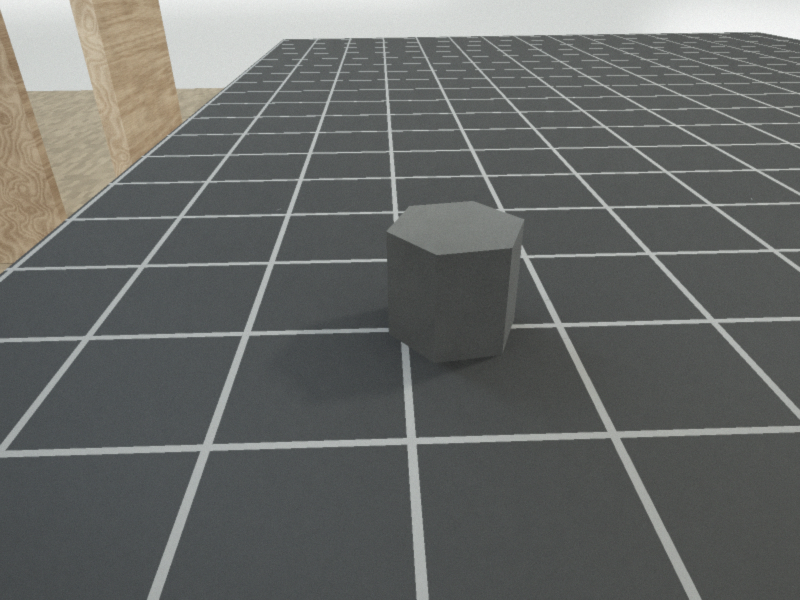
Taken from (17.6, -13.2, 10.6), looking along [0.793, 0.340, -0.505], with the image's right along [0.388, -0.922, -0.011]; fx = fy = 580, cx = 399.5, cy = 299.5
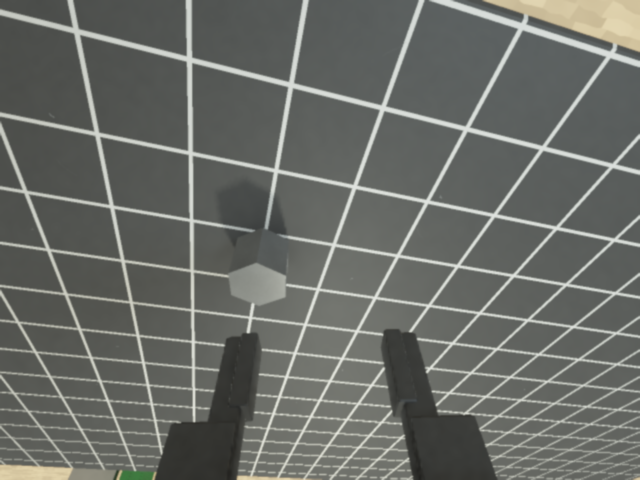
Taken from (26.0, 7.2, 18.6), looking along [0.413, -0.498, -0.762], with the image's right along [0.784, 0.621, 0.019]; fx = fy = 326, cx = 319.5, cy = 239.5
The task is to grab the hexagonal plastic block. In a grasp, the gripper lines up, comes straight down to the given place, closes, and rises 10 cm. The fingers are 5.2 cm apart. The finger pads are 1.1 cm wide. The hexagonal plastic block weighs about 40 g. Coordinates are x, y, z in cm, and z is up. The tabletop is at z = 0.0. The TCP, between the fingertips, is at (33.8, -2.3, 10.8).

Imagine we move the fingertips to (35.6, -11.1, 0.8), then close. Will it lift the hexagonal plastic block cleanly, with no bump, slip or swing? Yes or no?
No

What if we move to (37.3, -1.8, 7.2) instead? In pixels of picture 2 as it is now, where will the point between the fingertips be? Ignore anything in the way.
(375, 298)

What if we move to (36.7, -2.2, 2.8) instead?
(354, 245)
